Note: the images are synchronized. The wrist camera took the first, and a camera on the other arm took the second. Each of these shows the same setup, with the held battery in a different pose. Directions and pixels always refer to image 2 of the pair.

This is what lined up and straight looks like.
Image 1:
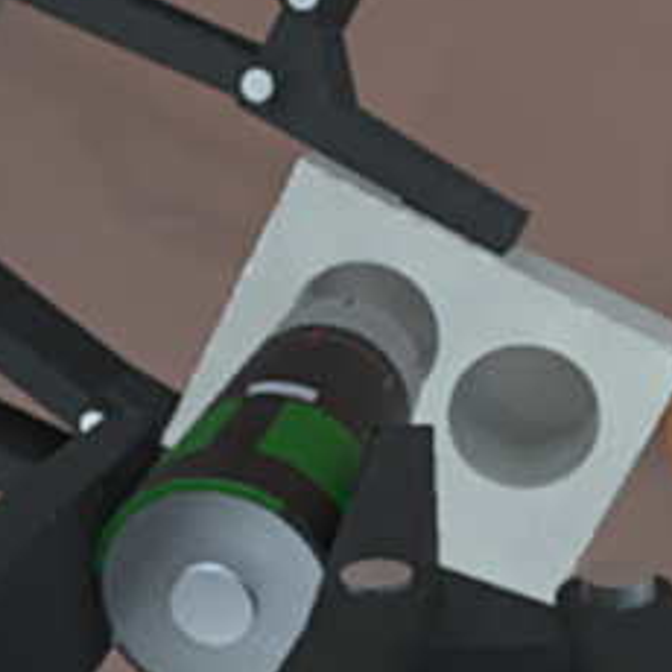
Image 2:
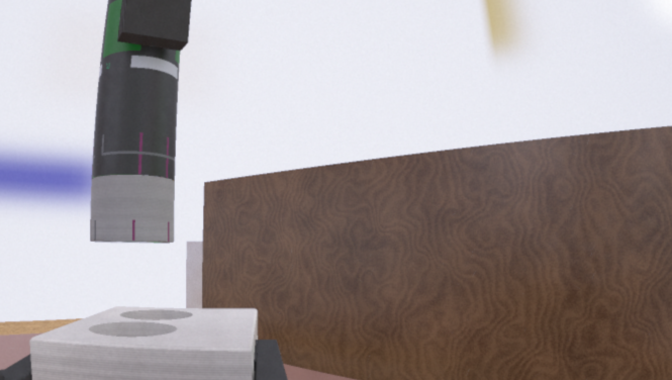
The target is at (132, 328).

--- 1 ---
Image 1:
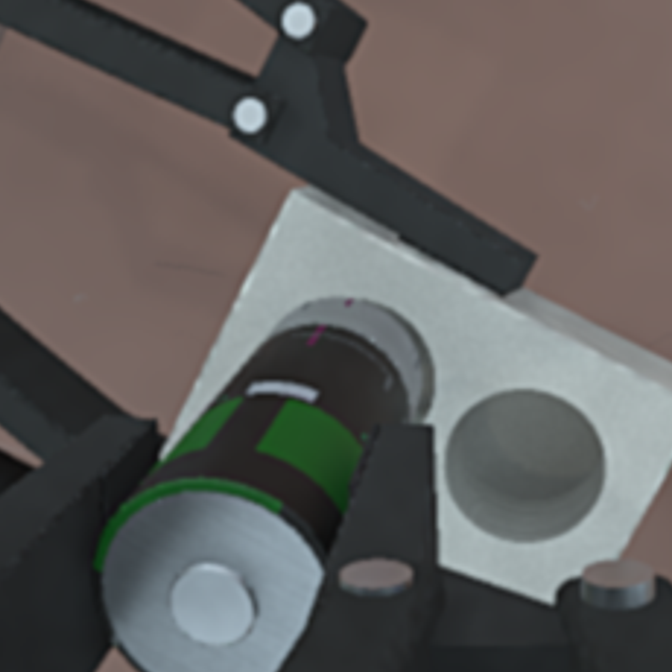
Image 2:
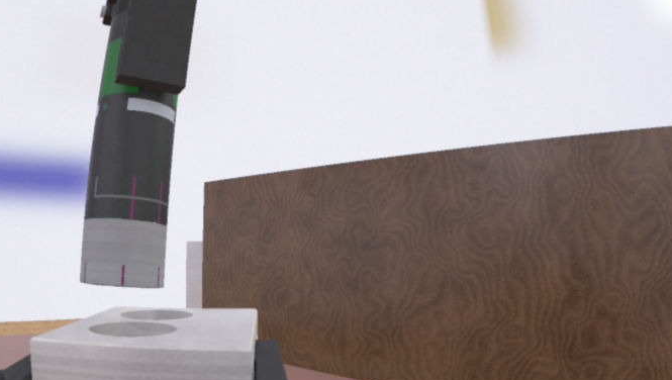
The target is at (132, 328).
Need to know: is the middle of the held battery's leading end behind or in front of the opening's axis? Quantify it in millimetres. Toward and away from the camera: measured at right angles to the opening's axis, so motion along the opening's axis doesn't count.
in front, 0.3 mm
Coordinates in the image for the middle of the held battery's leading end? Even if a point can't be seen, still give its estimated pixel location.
(121, 286)
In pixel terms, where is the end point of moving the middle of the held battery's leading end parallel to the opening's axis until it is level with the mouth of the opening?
(122, 328)
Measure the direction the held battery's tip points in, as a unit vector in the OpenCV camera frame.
[-0.04, 0.99, -0.15]

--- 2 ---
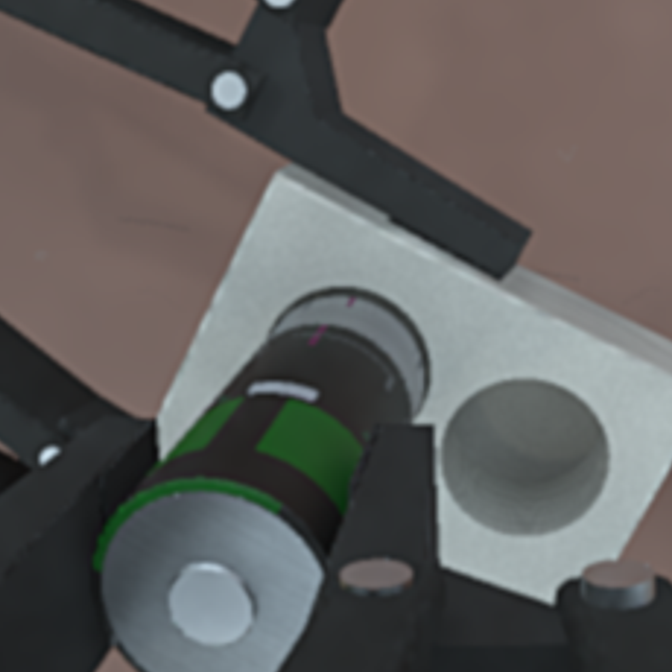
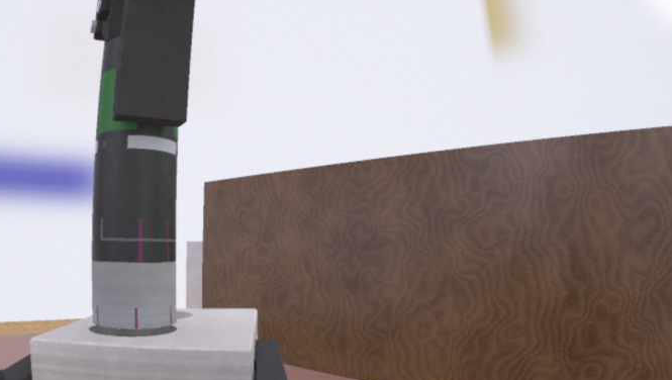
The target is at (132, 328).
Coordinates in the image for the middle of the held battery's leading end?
(134, 322)
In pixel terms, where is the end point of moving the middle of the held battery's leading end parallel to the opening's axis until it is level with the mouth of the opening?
(134, 328)
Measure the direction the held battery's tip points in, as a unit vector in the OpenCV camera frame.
[0.00, 1.00, -0.08]

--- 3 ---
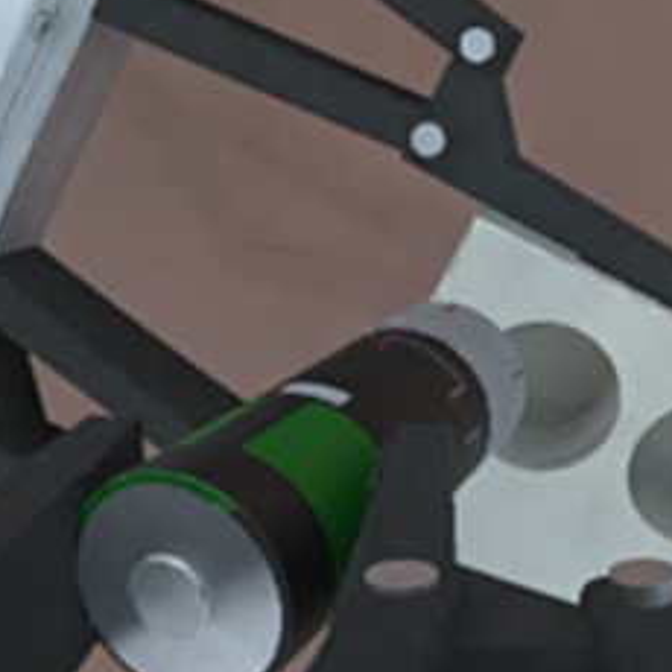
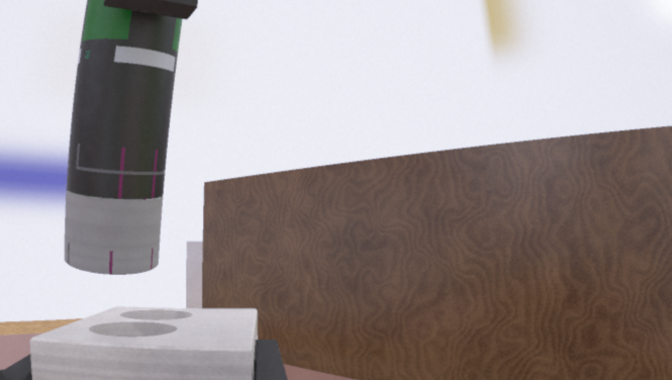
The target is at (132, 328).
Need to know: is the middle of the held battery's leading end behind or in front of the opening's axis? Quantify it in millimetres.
in front, 13.0 mm
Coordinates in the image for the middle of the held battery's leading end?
(111, 261)
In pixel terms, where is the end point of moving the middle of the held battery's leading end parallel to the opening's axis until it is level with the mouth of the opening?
(112, 338)
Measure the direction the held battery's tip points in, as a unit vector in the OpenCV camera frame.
[-0.11, 0.98, 0.14]

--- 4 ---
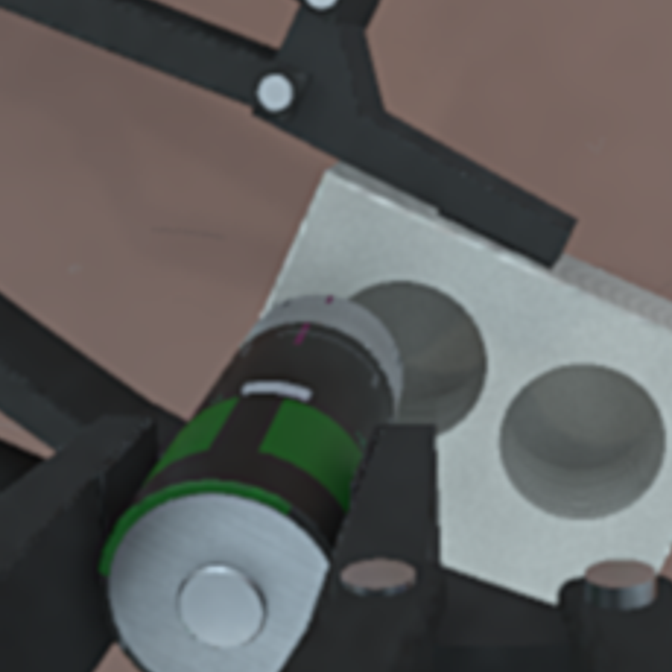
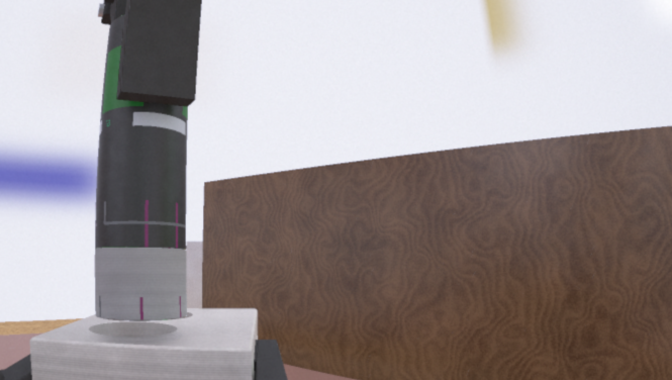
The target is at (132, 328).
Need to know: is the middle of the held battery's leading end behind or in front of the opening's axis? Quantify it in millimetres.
in front, 9.9 mm
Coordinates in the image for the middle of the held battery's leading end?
(141, 316)
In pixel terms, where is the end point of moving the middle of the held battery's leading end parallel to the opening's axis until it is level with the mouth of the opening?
(141, 335)
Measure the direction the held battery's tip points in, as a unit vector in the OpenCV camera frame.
[0.02, 0.99, -0.13]
